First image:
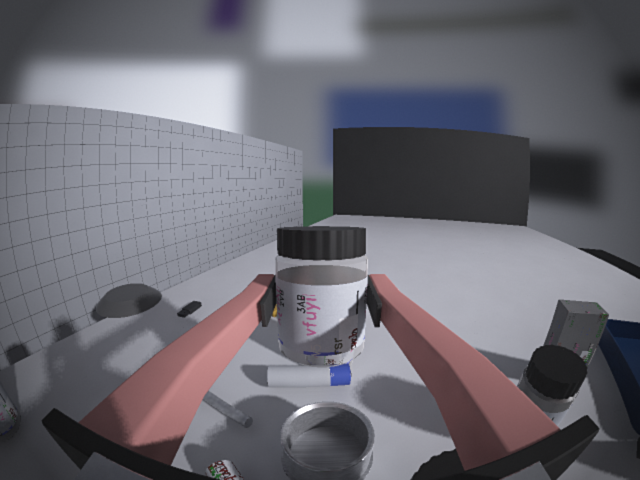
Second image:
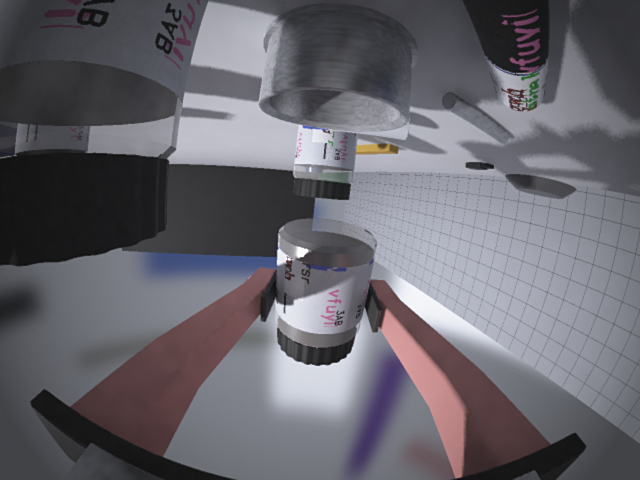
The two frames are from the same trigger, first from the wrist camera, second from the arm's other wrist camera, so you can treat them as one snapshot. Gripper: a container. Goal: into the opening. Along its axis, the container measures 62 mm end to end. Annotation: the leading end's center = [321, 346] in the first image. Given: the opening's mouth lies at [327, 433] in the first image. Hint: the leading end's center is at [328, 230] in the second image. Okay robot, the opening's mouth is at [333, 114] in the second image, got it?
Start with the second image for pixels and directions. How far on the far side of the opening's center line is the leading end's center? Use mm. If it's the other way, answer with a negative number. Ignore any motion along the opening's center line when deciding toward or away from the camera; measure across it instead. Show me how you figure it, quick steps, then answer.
The second image: leading end at [328, 230], opening at [333, 114]
The first image: leading end at [321, 346], opening at [327, 433]
Let g be the gap along the axis, d the offset away from the second image's camera, and s the offset to the right in the second image
s ≈ 3.1 mm
In the second image it looks 50.0 mm out along the axis: 0.96 g + 0.27 d = 50.0
In the first image it looks 45.8 mm out along the axis: 0.58 g + 0.81 d - 0.03 s = 45.8
Solving: g = 45.3 mm, d = 24.2 mm
So: 24.2
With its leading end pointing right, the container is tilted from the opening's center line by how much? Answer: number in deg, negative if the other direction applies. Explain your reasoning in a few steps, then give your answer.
Leading end at [328, 230]
50 mm back along its center line: [317, 321]
If it were straight, that would be at [317, 327]
The difference has a component of 0.5 px left
At about 1.94 px/mm, that's 0.5 / 1.94 = 0.3 mm
Its rear end leans asin(0.3 / 50) = 0° that way
So: 0
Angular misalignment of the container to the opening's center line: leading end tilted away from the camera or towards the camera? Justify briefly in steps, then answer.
If it were straight, the container would be seen about 100° from end-on
It's seen about 107° from end-on
Its rear end leans 107 - 100 = 7° away from the camera, so its leading end points towards the camera
So: Towards
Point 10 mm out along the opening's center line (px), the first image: [327, 422]
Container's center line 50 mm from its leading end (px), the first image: [321, 253]
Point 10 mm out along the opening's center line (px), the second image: [330, 142]
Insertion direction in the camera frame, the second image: [0.10, -0.97, -0.21]
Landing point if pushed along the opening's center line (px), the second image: [339, 129]
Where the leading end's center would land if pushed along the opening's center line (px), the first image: [321, 403]
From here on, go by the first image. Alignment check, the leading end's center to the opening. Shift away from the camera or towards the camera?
Towards
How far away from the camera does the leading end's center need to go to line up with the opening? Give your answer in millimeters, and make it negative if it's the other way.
-24.0
